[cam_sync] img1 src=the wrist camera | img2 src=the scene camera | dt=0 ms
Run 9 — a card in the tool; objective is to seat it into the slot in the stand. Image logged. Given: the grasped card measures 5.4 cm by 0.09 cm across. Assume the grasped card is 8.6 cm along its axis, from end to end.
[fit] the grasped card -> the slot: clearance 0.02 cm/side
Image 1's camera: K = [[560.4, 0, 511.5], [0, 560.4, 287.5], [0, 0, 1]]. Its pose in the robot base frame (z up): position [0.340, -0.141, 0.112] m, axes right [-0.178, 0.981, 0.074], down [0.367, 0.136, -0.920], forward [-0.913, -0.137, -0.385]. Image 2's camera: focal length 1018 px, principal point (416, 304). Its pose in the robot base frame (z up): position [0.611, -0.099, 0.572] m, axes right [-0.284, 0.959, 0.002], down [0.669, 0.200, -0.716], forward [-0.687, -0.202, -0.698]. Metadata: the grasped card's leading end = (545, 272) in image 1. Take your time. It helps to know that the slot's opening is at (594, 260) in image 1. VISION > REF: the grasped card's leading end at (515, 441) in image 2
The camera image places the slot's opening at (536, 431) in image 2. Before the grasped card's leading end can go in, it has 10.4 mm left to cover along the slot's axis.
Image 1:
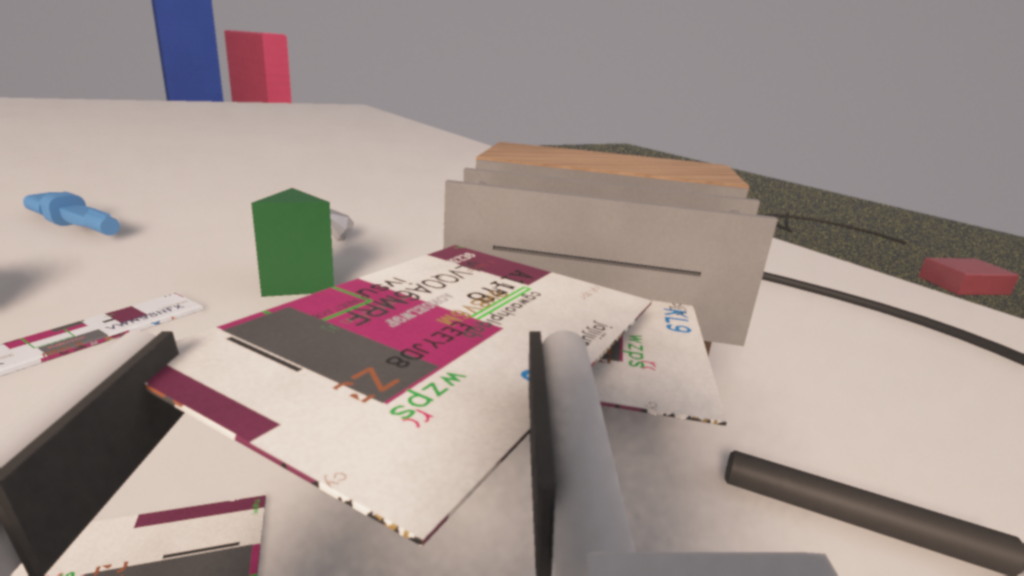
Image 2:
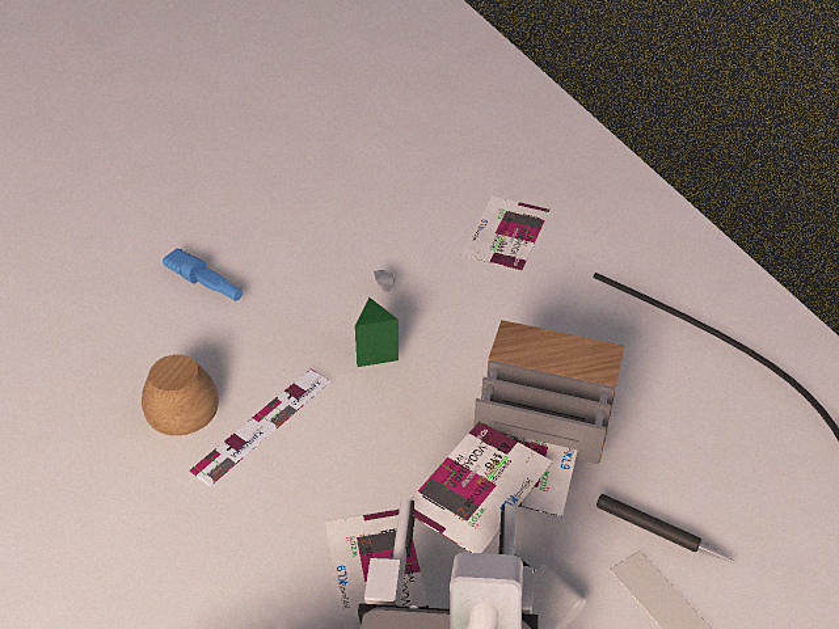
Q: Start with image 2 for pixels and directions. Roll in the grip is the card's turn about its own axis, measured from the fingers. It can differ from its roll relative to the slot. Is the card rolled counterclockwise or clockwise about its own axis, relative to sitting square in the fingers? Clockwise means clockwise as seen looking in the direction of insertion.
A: clockwise
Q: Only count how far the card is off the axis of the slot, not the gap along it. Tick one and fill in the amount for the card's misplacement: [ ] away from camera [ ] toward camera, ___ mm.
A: Away from camera, 2 mm
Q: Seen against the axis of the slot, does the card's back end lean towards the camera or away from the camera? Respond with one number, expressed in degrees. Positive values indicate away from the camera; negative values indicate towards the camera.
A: -1
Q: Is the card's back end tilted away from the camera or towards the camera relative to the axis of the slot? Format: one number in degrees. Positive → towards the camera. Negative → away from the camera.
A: 1
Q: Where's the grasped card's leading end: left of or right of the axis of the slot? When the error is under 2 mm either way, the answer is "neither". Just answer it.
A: left
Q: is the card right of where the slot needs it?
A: no
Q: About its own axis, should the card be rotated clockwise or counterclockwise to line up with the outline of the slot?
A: counterclockwise
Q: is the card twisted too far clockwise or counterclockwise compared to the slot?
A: clockwise
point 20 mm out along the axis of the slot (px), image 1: (590, 288)
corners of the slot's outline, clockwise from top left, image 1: (496, 245), (696, 271), (695, 276), (496, 250)
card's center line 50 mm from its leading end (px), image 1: (423, 339)
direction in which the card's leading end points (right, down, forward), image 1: [0.48, -0.26, 0.84]
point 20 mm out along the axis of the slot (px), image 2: (530, 456)
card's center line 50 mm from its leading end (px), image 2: (472, 492)
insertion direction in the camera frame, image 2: [0.28, -0.67, 0.69]
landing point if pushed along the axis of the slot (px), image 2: (519, 428)
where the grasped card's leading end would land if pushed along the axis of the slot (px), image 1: (550, 258)
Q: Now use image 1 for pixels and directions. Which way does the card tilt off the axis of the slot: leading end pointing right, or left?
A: right
